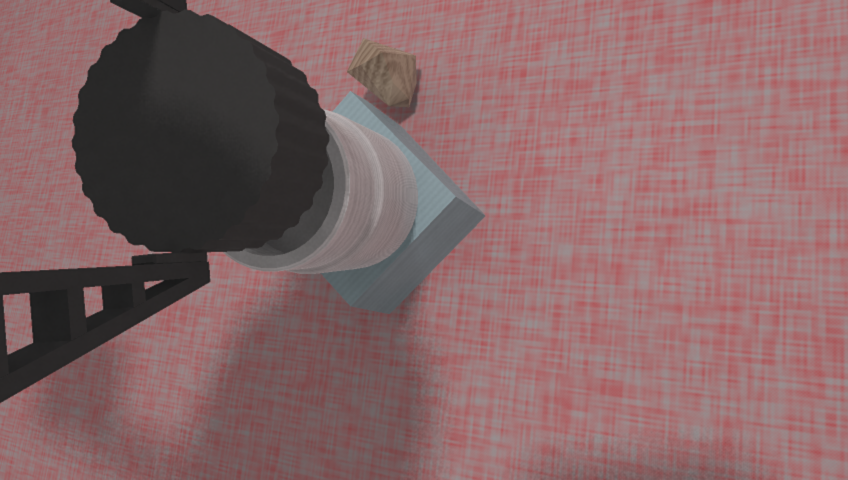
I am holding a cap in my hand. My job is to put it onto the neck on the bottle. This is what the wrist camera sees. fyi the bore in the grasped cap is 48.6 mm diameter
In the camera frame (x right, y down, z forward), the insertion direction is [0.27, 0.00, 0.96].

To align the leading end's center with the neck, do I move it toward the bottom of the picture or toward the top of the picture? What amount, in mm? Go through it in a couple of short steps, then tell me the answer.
Leading end at (234, 148), neck at (268, 184)
Gap along the axis ≈ 14.8 mm
Pushed straight on, it lands at (264, 155)
Its miss has a component of 27.7 px toward the top of the picture
Scale that way ≈ 3.64 px/mm
Offset = 27.7 / 3.64 = 7.6 mm
=> 7.6 mm down

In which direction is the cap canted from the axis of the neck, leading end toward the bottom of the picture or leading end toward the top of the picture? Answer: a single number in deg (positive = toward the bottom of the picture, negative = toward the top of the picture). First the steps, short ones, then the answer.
Leading end at (234, 148)
20 mm back along its center line: (183, 135)
If it were straight, that would be at (183, 135)
The difference has a component of 0.0 px toward the bottom of the picture
At about 4.54 px/mm, that's 0.0 / 4.54 = 0.0 mm
Its rear end leans asin(0.0 / 20) = 0° that way
=> 0

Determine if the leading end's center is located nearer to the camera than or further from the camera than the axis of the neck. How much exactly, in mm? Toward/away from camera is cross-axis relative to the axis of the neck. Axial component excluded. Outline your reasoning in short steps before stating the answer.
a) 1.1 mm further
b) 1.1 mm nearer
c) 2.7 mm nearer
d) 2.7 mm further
Leading end at (234, 148), neck at (268, 184)
Gap along the axis ≈ 14.8 mm
Pushed straight on, it lands at (264, 155)
Its miss has a component of 8.7 px further from the camera
Scale that way ≈ 3.24 px/mm
Offset = 8.7 / 3.24 = 2.7 mm
=> d

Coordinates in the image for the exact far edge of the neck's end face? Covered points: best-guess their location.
(197, 169)

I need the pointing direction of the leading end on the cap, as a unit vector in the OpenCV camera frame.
[0.27, 0.00, 0.96]
